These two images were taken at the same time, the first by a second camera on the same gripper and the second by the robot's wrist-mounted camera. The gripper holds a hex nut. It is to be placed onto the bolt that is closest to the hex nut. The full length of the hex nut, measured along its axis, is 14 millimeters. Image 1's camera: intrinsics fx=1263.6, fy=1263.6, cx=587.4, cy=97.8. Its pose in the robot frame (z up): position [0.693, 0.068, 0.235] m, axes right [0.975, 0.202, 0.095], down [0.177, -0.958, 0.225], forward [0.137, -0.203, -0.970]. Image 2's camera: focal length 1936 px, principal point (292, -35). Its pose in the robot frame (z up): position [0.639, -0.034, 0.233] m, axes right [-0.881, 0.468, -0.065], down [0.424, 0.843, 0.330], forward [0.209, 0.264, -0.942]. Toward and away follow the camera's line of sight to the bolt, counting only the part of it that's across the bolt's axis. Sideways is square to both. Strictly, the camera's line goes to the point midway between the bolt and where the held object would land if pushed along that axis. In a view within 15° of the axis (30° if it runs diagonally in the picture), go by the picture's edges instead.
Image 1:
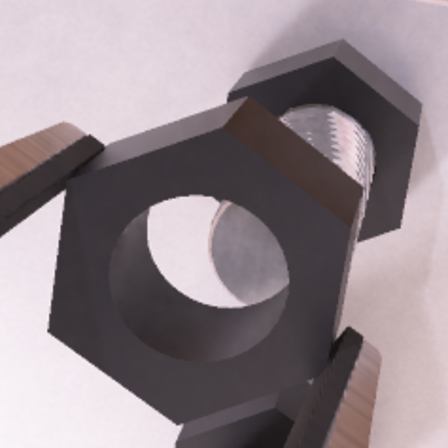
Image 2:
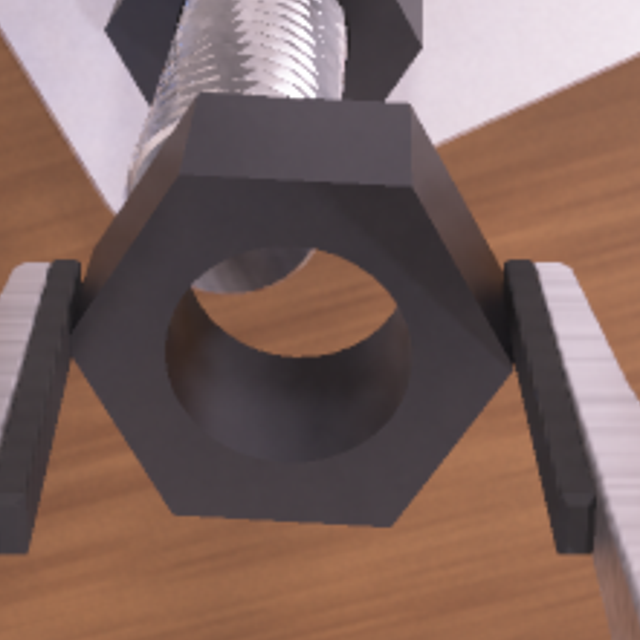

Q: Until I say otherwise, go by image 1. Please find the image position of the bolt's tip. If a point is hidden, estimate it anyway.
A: (279, 249)
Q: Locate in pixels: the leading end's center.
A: (228, 233)
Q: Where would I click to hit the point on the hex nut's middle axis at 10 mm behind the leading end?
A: (207, 266)
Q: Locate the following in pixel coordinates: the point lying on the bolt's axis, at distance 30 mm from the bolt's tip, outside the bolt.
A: (229, 369)
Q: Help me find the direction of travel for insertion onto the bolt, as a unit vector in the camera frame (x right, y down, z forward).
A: [-0.10, -0.23, 0.97]
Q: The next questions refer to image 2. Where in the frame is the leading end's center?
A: (297, 258)
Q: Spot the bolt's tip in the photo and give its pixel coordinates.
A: (225, 208)
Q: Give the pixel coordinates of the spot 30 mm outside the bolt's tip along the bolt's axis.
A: (177, 429)
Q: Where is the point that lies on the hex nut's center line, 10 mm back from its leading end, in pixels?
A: (291, 328)
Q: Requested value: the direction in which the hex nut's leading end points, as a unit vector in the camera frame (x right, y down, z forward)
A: [0.05, -0.33, 0.94]
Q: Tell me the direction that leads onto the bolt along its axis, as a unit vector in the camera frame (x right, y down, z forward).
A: [0.06, -0.33, 0.94]
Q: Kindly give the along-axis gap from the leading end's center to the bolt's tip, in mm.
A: 6.4 mm
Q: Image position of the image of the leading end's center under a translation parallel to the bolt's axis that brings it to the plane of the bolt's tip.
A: (303, 218)
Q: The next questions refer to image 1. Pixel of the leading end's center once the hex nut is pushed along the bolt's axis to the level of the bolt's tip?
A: (238, 213)
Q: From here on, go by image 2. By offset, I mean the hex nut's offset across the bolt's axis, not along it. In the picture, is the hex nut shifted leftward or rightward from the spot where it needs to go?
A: It's shifted rightward.
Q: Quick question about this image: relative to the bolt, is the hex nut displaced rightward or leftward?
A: It's displaced rightward.
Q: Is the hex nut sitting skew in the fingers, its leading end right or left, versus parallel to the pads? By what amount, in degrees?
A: Right, 3°
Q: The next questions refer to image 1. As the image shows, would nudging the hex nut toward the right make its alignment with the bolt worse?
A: No
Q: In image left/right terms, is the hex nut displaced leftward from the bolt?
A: Yes
